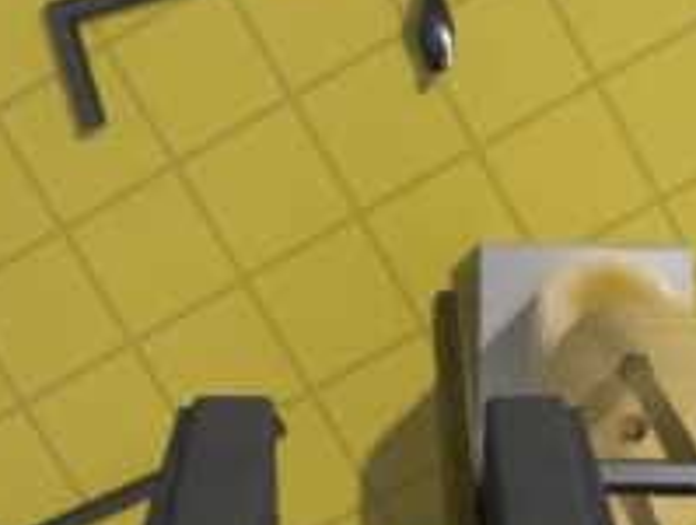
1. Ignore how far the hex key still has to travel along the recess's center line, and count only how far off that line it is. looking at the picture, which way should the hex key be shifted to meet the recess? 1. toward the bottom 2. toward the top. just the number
1
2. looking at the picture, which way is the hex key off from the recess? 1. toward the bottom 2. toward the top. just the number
2
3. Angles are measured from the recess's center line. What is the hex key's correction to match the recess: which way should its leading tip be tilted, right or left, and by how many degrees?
Right, 2 degrees
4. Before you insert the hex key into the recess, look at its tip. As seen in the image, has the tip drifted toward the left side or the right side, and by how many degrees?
The left side, 2 degrees
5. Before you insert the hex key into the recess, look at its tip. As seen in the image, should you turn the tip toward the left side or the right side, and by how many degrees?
The right side, 2 degrees
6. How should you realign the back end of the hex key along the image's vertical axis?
Tilt it up
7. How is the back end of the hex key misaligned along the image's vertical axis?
Tilted down
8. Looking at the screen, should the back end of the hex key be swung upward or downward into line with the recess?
upward
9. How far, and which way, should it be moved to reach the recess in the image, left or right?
25 mm right
